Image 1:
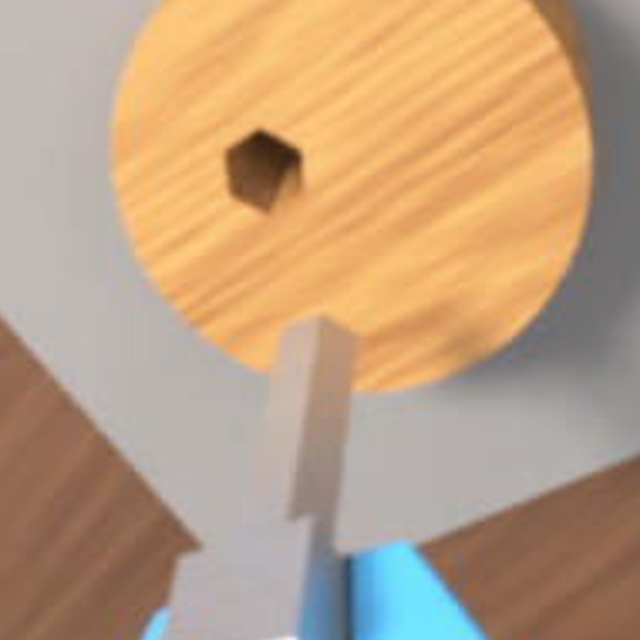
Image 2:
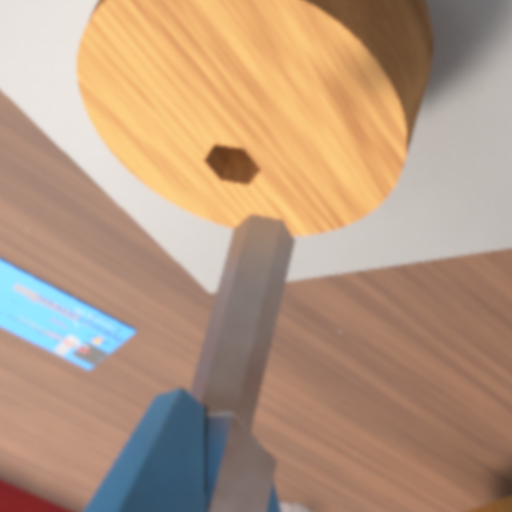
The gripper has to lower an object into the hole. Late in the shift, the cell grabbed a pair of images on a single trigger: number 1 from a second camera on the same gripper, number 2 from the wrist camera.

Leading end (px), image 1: [318, 349]
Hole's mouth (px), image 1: [264, 173]
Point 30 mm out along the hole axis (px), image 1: [215, 287]
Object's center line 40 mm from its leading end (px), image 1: [280, 589]
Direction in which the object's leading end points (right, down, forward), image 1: [0.12, -0.75, 0.66]
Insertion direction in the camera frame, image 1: [0.17, -0.68, 0.71]
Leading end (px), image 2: [264, 234]
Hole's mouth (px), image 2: [232, 165]
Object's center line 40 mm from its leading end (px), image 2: [212, 442]
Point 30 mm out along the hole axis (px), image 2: [183, 295]
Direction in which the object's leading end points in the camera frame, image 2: [0.22, -0.90, 0.38]
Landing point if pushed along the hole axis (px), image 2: [297, 140]
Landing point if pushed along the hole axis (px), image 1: [341, 268]

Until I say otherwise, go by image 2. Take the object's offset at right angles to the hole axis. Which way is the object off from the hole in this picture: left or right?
right

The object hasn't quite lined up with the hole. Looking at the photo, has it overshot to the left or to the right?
It has overshot to the right.

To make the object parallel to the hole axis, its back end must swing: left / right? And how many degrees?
Left, 4°

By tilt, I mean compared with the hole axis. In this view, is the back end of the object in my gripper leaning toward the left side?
No

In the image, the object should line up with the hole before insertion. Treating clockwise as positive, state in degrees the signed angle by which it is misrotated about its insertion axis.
+8°

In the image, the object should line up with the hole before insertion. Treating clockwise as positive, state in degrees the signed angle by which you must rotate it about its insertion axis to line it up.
-8°

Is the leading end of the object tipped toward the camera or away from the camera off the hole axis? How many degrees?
Away, 4°

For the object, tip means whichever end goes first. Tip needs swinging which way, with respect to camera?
Toward the camera.

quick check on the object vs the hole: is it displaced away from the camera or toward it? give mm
toward the camera, 12.8 mm

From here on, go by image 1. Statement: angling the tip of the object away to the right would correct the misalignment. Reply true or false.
true
